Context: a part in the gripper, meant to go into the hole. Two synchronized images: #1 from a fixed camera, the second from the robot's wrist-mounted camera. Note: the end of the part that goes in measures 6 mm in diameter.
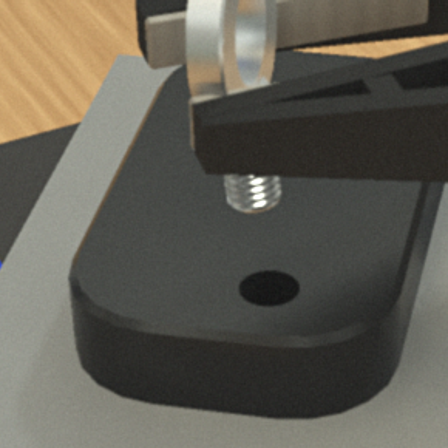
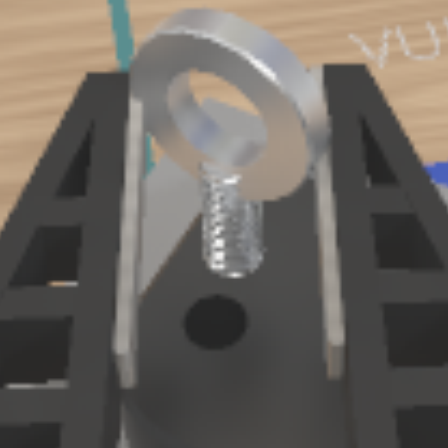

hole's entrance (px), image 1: (269, 288)
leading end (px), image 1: (254, 197)
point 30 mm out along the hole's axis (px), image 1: (262, 44)
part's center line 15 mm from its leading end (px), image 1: (239, 77)
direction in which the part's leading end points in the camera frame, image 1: [0.10, 0.76, 0.64]
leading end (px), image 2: (234, 255)
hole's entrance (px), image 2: (215, 322)
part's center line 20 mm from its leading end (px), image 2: (227, 111)
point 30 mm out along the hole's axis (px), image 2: (202, 134)
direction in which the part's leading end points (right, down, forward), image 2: [0.00, 0.80, 0.60]
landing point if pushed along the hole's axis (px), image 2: (237, 315)
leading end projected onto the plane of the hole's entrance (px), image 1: (257, 277)
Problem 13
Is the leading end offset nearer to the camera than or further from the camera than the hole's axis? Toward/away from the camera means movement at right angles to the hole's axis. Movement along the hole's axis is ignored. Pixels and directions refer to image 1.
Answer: further
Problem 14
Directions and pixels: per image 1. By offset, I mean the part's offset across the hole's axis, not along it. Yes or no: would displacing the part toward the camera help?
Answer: Yes
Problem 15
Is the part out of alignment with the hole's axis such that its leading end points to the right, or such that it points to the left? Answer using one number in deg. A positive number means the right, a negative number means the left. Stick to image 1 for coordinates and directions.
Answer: 4
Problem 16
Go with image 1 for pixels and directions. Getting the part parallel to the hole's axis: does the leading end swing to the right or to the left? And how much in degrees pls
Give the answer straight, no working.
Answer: 4° left
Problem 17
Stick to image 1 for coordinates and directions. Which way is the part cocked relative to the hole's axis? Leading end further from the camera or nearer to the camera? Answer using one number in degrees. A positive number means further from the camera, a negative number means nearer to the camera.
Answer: 1
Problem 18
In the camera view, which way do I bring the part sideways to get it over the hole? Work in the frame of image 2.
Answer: To the left
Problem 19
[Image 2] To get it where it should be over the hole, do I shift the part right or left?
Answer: left
